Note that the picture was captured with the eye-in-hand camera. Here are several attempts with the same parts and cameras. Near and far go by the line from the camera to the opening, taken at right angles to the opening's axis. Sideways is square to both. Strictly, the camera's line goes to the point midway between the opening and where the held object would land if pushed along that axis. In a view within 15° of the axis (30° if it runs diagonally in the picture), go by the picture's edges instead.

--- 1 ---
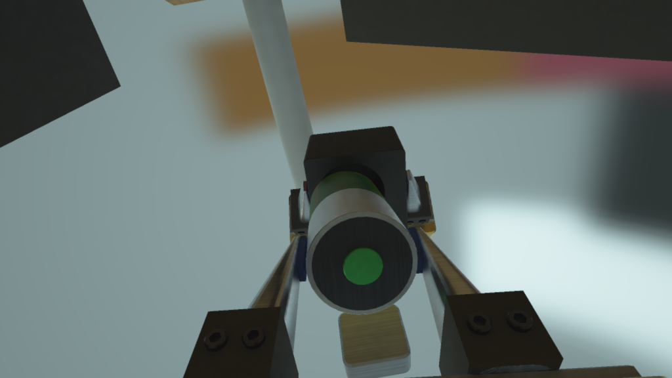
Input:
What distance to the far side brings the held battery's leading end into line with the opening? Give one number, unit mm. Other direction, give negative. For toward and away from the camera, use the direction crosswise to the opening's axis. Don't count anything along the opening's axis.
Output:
2
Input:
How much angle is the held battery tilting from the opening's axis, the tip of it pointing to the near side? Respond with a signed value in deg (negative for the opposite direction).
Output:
-13
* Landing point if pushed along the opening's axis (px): [345, 191]

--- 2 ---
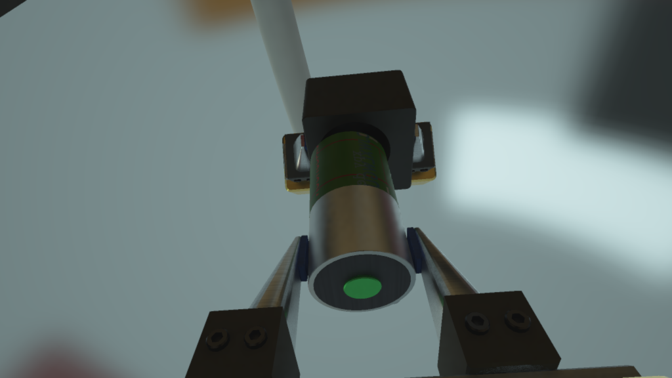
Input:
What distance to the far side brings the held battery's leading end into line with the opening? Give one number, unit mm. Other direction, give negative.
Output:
3
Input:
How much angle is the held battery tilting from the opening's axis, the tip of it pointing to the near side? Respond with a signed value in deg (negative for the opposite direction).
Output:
-1
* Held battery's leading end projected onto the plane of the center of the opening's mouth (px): [347, 148]

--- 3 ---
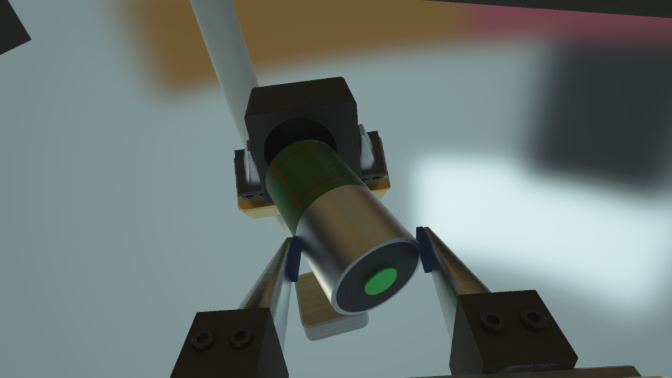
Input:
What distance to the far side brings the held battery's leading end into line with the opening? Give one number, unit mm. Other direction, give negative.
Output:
-2
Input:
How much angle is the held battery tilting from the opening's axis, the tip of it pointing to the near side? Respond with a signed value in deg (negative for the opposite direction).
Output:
6
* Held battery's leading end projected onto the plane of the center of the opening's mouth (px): [301, 156]

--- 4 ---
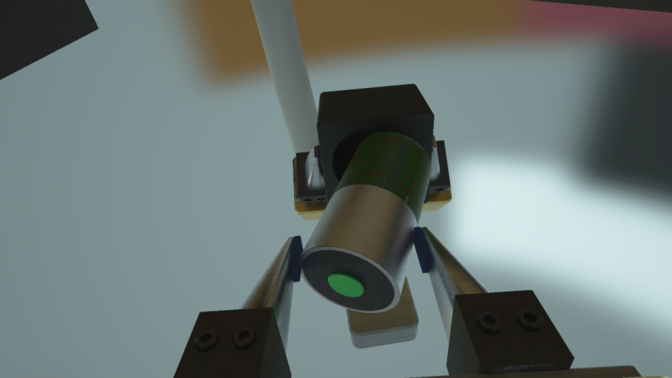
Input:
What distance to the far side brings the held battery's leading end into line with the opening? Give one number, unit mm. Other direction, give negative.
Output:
0
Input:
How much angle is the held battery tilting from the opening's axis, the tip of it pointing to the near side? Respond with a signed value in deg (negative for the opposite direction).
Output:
3
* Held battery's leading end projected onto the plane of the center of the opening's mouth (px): [390, 157]

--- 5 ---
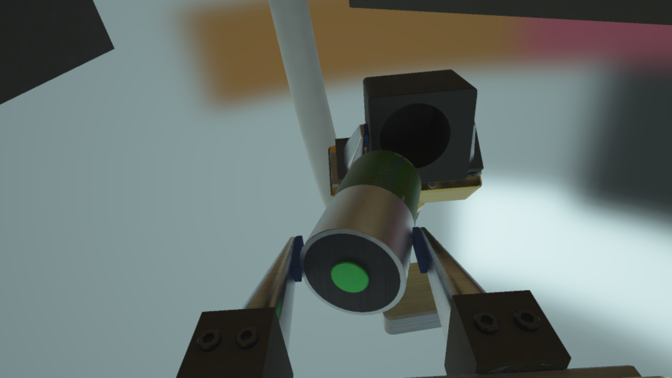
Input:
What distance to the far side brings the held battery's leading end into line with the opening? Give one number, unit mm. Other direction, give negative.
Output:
-7
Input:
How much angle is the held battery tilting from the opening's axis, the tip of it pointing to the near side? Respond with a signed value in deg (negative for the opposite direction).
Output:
-9
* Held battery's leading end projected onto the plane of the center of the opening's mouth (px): [378, 163]

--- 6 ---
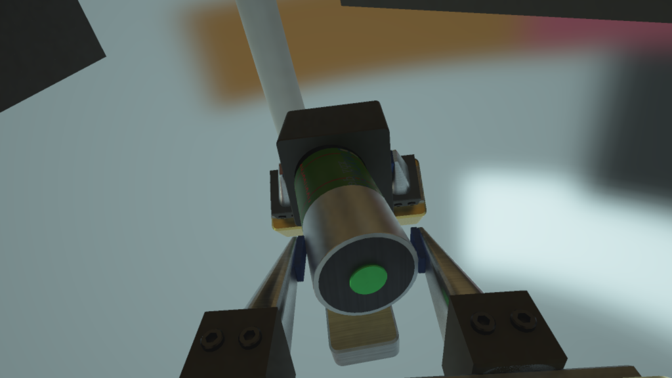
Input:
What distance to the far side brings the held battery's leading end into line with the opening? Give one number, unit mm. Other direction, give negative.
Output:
0
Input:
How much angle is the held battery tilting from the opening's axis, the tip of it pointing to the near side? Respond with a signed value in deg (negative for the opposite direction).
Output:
-2
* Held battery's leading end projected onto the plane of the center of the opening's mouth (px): [331, 178]

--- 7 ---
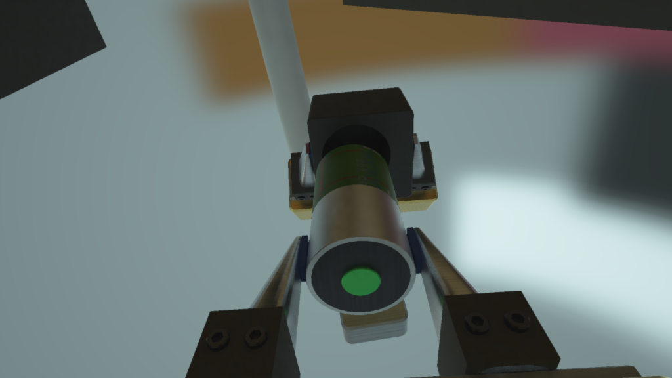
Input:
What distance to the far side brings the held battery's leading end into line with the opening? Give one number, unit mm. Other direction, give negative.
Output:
-2
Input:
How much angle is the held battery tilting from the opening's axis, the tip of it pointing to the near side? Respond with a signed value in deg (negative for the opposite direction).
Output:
0
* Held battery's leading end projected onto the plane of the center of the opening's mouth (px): [351, 160]

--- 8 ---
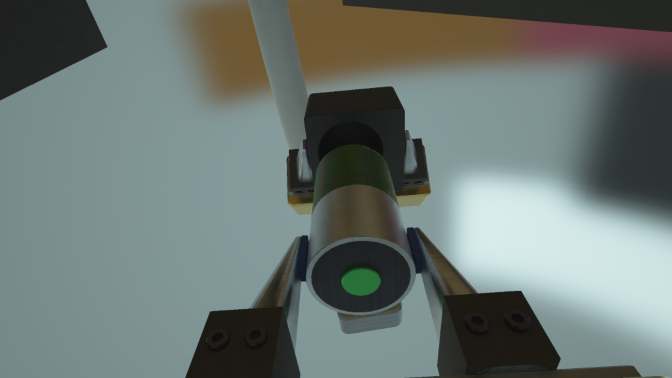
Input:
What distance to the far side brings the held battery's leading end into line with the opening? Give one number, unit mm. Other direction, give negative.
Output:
0
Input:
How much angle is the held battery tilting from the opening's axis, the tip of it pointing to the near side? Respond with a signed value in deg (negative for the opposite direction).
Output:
0
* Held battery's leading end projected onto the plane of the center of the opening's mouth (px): [350, 152]
